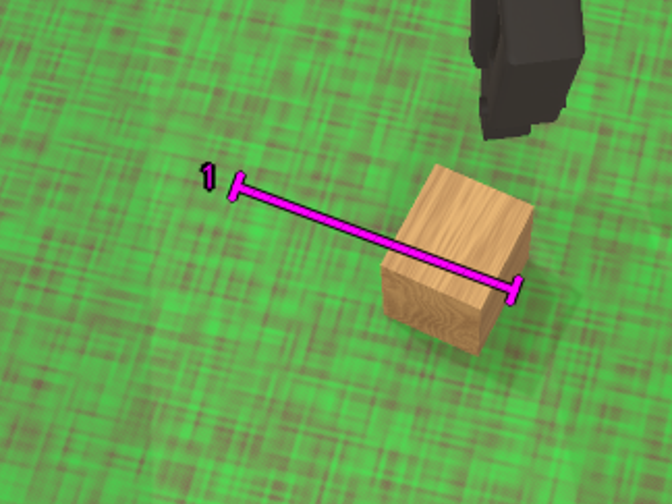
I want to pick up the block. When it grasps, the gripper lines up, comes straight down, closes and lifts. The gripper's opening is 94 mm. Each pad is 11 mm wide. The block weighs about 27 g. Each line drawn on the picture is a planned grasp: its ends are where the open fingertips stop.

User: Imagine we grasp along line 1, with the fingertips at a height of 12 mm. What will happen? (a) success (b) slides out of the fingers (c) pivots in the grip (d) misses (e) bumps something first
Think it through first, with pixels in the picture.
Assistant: Open fingertips: (236, 186) and (514, 290)
Way in: clear.
The fingers overlap it by 25 mm from their tips.
Width at the pads: 32 mm
Once gripped, the pads press on it head-on.
Weight: about 27 g
Center of mass: (457, 261), 1 mm horizontally from the middle of where it's gripped
The pads can hold that.
Answer: a
